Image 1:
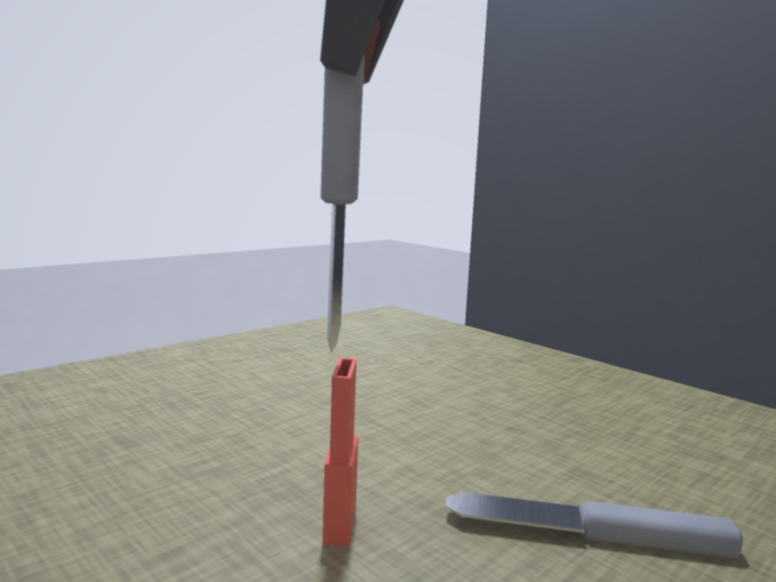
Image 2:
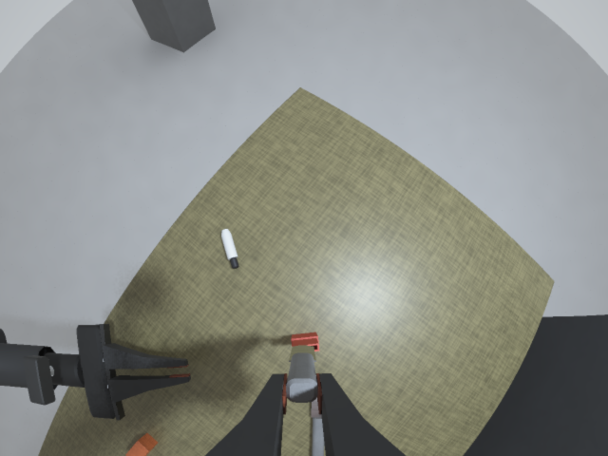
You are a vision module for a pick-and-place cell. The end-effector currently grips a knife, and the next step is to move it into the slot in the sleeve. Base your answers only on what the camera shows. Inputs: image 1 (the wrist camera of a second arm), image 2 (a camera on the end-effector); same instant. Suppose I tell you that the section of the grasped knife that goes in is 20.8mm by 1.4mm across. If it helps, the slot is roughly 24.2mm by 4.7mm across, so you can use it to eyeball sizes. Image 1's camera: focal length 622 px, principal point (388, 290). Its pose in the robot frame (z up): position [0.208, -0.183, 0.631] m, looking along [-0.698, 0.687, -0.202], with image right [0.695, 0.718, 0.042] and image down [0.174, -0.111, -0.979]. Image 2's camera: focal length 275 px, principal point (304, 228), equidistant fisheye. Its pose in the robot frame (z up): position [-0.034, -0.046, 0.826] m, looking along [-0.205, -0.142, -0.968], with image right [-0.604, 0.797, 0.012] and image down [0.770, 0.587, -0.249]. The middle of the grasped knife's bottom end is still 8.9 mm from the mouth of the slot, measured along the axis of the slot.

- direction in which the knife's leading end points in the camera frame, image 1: [-0.06, 0.97, 0.22]
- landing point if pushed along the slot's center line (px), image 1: (333, 368)
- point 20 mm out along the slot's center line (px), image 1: (346, 323)
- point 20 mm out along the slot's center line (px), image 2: (306, 352)
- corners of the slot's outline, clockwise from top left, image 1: (342, 358), (352, 359), (347, 376), (336, 375)
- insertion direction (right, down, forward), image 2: [-0.01, 0.25, 0.97]
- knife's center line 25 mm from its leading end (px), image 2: (302, 350)

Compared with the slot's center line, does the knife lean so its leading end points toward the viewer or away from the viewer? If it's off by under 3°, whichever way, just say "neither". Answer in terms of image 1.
neither
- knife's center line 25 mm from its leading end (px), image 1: (335, 293)
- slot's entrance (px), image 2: (305, 348)
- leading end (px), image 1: (333, 348)
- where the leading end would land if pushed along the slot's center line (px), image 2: (302, 344)

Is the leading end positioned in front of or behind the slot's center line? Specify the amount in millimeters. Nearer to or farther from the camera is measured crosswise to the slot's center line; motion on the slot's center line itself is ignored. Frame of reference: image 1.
1.7 mm in front

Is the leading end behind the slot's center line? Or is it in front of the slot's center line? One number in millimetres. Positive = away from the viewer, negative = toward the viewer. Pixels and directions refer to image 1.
-1.7
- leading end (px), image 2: (303, 345)
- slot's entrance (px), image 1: (344, 367)

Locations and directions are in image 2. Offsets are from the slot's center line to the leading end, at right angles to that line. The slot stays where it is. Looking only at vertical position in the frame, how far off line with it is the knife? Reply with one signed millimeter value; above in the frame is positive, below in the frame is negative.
+4.7 mm

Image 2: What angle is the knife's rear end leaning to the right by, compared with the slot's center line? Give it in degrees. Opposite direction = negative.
-1

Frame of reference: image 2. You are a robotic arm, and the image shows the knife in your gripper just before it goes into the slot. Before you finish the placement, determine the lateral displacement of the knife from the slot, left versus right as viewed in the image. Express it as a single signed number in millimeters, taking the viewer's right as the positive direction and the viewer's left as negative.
-2.8 mm

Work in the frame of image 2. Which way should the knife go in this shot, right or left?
It should go right.
